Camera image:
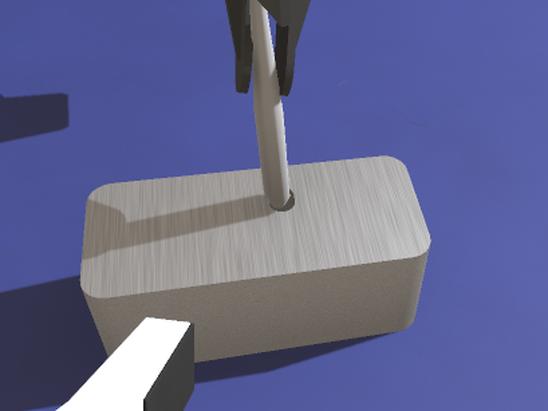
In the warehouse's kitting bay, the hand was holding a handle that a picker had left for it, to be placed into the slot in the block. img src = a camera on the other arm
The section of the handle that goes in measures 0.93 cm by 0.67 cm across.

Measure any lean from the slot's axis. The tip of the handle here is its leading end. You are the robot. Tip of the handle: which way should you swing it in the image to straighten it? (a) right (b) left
b
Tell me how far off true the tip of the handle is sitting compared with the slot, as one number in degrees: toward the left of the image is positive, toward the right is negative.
-2°
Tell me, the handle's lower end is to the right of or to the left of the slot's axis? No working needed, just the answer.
Left
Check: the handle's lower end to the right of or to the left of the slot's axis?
Left
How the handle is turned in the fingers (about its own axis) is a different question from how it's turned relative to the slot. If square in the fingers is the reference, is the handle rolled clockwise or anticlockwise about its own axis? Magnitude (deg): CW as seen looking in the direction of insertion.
Anticlockwise, 21°
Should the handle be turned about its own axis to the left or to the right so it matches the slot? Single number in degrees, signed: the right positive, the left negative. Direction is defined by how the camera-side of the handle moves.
-20
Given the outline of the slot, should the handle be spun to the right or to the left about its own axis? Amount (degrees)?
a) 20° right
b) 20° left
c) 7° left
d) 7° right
b
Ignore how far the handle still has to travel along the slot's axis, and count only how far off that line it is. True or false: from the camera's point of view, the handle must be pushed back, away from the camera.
True
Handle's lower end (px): (277, 201)
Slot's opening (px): (281, 198)
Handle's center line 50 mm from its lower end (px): (264, 74)
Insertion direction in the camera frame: [-0.08, 0.69, 0.72]
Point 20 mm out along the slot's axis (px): (280, 153)
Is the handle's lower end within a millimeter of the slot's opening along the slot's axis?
Yes
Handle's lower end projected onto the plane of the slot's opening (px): (277, 202)
